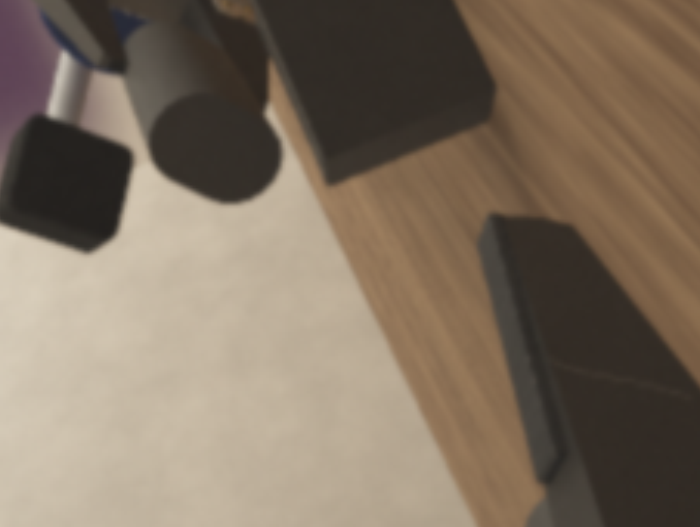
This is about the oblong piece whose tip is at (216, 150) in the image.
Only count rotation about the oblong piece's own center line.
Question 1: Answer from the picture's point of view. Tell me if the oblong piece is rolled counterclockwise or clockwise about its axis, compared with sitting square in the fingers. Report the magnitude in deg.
Clockwise, 10°

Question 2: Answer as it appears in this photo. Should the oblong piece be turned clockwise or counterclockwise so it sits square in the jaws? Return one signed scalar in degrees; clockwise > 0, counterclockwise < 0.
-10
